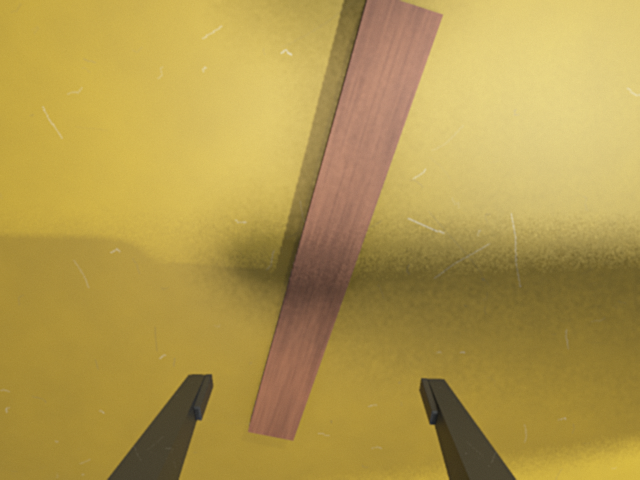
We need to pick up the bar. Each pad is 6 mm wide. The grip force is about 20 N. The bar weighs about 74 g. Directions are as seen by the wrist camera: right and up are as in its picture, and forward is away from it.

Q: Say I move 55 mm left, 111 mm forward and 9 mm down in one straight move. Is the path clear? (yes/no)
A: no
